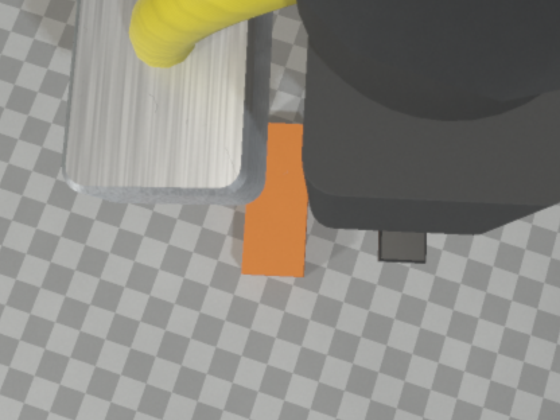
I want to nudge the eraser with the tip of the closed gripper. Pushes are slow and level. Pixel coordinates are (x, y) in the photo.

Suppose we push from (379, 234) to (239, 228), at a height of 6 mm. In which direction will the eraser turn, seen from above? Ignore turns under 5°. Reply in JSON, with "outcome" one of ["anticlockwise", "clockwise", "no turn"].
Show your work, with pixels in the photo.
In the photo, it goes mostly left.
The center of mass is at (277, 199).
The push's line passes below the center of mass.
Pushing left, below the center of mass, turns it clockwise.
Answer: {"outcome": "clockwise"}
